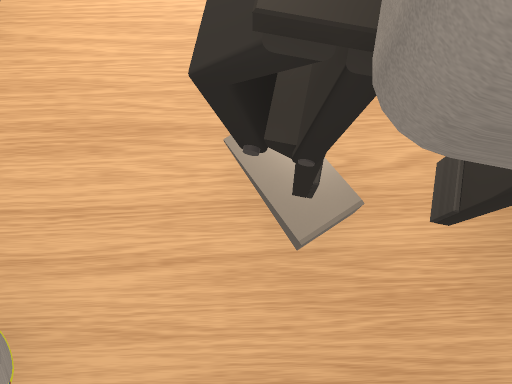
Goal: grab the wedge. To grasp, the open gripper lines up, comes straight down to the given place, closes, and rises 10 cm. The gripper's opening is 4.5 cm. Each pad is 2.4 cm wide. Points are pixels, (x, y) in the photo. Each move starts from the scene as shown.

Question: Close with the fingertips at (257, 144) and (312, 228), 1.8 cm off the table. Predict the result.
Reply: A finger hits the wedge on the way in.

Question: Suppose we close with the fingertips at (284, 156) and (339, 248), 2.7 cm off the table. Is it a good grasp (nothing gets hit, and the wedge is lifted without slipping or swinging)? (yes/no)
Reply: no
